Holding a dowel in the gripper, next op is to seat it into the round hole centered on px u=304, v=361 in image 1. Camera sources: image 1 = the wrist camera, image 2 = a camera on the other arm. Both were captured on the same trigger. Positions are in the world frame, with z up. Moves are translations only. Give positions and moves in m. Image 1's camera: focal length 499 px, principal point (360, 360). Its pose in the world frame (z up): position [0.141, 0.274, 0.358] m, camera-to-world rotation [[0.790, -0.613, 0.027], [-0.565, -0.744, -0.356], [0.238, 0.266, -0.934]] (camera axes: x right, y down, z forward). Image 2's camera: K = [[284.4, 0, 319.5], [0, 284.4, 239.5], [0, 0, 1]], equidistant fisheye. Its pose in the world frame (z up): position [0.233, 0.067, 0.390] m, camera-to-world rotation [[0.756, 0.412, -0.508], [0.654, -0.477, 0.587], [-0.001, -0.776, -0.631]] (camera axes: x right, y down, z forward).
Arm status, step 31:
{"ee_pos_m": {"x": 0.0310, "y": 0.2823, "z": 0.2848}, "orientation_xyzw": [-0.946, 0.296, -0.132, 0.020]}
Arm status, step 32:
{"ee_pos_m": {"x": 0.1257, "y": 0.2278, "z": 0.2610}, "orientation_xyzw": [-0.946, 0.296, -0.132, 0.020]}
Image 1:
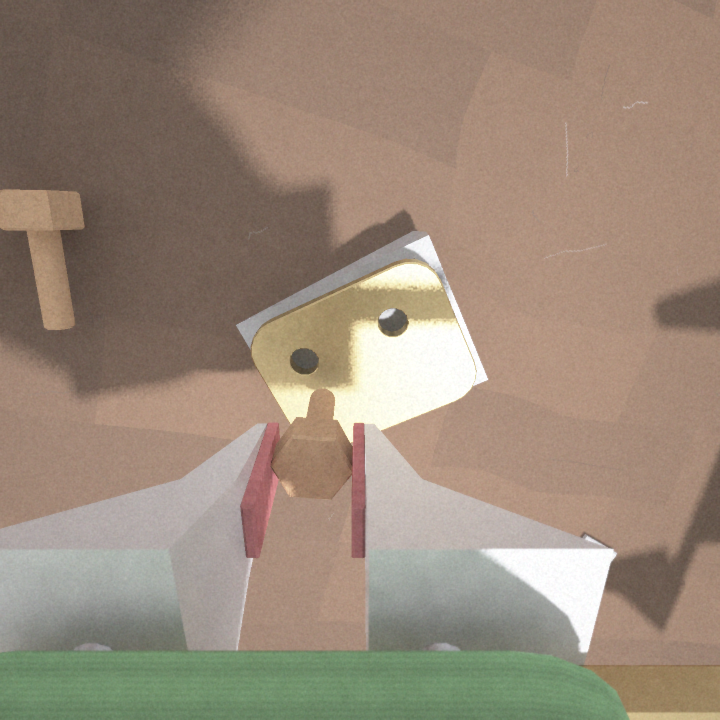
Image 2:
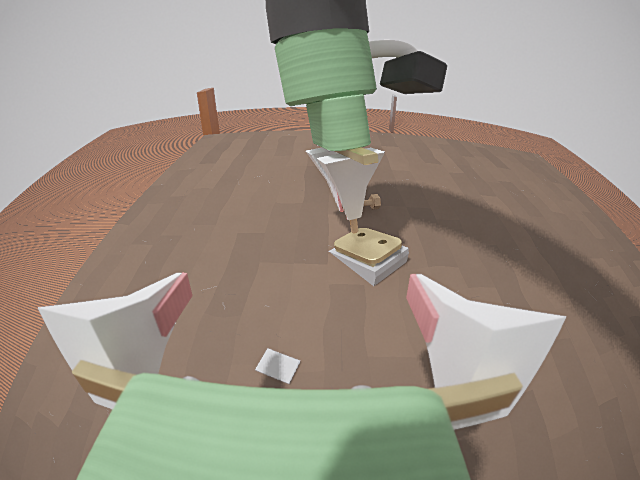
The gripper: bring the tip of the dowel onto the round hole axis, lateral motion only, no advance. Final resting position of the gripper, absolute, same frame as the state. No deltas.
{"x": 0.1257, "y": 0.2363, "z": 0.2606}
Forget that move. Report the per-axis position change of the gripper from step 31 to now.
{"x": 0.0947, "y": -0.0545, "z": -0.0238}
